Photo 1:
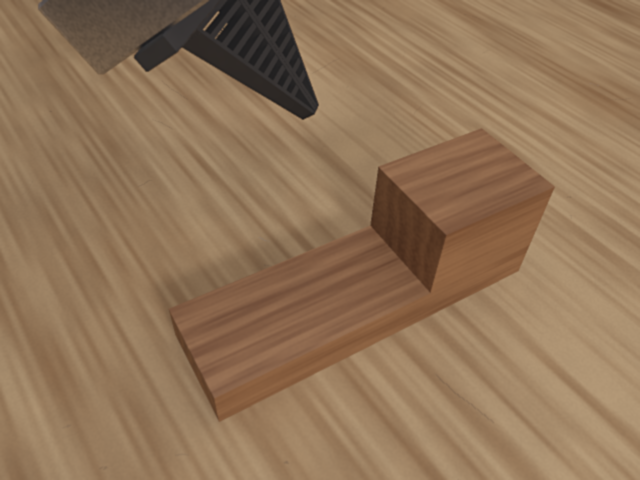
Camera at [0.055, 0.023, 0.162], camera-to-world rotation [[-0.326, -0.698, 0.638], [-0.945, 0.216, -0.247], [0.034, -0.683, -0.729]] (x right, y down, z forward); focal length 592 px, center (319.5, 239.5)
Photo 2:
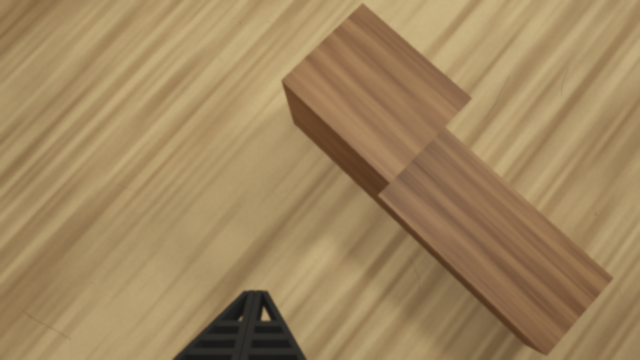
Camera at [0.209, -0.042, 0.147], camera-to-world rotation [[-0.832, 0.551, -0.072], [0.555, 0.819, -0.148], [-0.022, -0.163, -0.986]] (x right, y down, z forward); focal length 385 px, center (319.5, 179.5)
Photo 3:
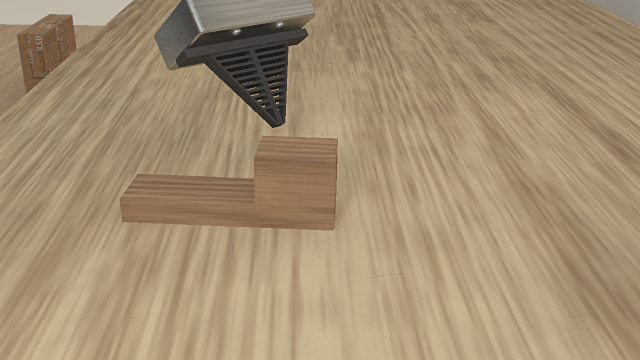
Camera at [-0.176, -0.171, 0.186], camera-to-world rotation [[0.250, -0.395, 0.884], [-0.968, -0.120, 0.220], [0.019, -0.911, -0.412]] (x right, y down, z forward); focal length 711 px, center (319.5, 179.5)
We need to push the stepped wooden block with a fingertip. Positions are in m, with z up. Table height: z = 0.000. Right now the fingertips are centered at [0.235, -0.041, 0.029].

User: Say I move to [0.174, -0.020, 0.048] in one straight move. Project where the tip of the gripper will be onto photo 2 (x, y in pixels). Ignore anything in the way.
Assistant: [491, 241]

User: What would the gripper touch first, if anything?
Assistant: Nothing

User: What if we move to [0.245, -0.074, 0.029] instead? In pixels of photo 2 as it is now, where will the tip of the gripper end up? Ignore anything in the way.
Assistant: [173, 220]

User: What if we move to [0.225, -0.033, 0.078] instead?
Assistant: [280, 343]
